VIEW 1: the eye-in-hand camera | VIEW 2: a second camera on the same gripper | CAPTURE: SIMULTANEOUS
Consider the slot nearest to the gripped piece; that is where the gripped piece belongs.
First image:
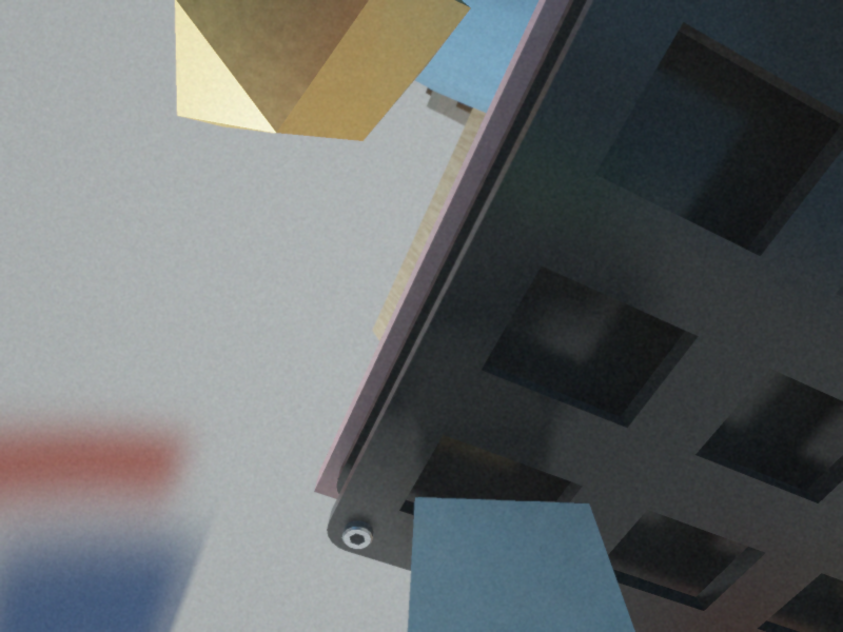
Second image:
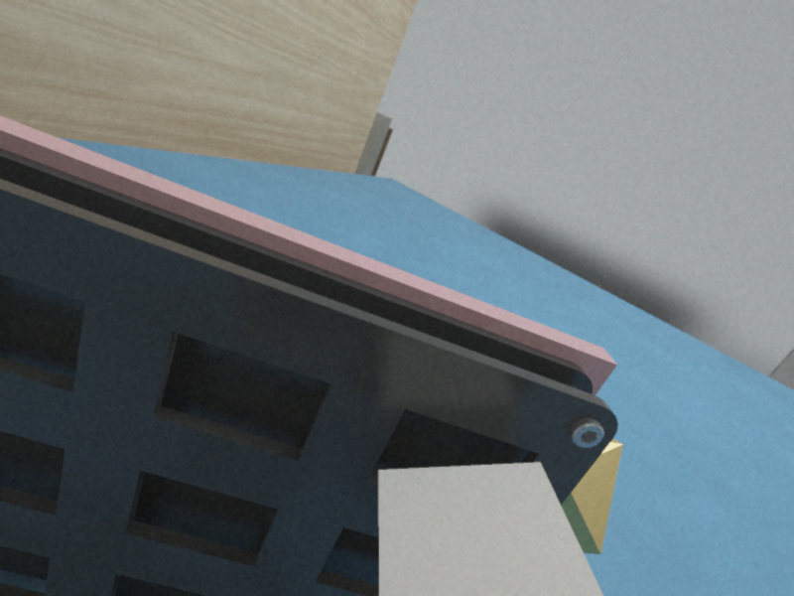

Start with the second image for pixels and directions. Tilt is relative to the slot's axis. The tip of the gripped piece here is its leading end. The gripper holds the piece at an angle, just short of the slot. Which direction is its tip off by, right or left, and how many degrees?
Left, 2 degrees

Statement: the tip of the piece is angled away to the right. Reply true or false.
false

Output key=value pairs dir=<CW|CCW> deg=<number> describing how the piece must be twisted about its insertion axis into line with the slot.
dir=CW deg=24

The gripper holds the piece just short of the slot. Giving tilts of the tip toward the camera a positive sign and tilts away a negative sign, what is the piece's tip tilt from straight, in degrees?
-2°

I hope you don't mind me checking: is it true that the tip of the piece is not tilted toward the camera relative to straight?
Yes
